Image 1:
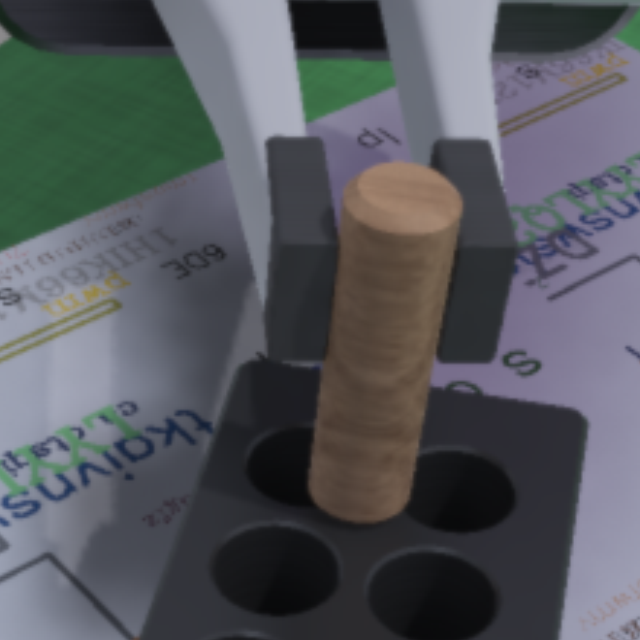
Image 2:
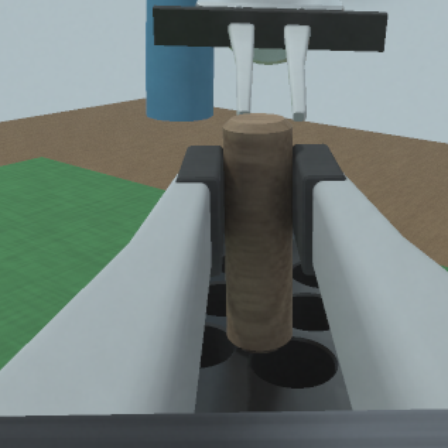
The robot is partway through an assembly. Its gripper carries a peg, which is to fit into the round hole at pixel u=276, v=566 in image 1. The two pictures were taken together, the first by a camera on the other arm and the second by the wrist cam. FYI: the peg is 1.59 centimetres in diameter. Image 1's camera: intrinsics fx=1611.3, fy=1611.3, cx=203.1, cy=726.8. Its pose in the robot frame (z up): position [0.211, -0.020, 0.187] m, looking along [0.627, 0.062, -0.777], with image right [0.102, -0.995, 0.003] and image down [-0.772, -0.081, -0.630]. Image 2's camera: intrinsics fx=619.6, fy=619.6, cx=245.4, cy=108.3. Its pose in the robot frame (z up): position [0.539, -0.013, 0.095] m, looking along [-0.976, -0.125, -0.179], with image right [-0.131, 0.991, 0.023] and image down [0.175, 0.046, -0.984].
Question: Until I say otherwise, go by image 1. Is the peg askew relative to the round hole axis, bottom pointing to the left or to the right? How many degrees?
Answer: 2 degrees left
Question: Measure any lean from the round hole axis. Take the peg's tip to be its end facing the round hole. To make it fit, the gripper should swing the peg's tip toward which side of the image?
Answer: Right
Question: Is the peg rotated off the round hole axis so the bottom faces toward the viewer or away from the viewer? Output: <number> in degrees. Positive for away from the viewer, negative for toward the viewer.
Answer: 0
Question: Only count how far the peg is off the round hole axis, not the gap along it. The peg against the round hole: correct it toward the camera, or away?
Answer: toward the camera
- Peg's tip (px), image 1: (357, 495)
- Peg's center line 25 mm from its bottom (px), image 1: (377, 368)
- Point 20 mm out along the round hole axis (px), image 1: (281, 467)
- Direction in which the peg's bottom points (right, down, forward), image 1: [-0.04, 0.63, 0.77]
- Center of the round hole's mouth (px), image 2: (310, 310)
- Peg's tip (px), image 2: (259, 339)
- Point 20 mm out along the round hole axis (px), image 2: (313, 239)
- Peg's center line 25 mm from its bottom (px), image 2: (258, 241)
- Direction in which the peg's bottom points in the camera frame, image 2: [0.01, 0.98, 0.18]
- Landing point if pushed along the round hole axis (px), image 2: (259, 340)
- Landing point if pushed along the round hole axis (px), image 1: (357, 497)
